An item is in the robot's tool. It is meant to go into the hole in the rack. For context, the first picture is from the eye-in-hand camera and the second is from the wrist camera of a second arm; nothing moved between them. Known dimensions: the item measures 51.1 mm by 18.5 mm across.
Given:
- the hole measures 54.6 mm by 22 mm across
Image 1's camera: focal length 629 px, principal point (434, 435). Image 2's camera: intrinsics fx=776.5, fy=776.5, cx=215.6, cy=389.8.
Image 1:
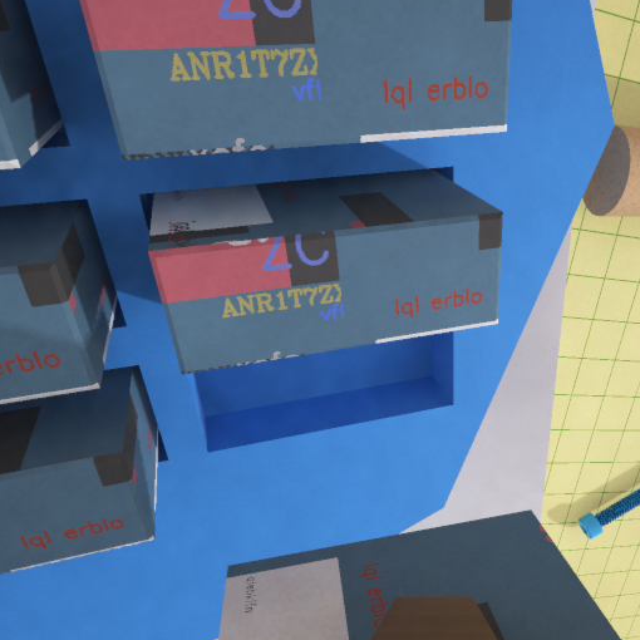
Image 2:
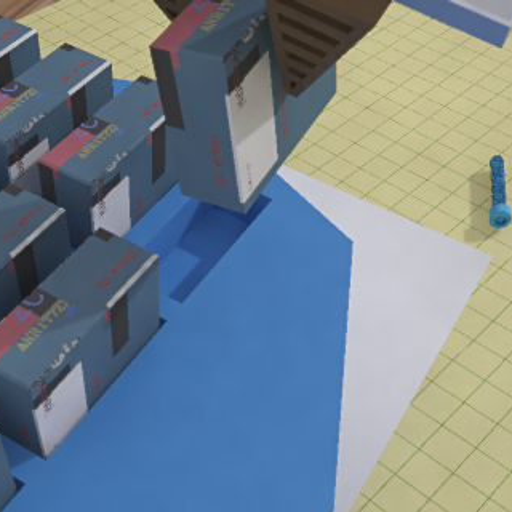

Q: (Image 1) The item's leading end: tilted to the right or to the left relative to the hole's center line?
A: Right
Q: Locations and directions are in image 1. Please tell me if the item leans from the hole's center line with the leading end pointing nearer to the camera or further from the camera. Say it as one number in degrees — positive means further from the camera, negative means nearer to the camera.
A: +10
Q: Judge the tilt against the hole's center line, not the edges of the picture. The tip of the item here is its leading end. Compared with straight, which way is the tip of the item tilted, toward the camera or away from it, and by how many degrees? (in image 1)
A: Away from the camera, 10°
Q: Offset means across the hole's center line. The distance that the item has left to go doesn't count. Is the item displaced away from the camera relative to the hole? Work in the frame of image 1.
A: Yes
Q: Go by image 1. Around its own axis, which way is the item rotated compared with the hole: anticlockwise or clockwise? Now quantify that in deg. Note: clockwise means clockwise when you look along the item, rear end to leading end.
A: 1° anticlockwise
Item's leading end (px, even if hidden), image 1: (390, 578)
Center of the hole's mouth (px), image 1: (331, 383)
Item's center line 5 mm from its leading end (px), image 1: (395, 596)
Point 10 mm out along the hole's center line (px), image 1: (341, 407)
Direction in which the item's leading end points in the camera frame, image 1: [-0.22, -0.40, 0.89]
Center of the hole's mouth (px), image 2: (199, 233)
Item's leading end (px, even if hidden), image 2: (262, 143)
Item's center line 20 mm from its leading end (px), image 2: (255, 75)
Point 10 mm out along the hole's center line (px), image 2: (201, 209)
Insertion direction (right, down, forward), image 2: [-0.06, 0.57, 0.82]
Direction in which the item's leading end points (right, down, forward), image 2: [0.13, 0.56, 0.82]
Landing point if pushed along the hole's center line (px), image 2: (247, 255)
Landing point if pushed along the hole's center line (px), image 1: (340, 449)
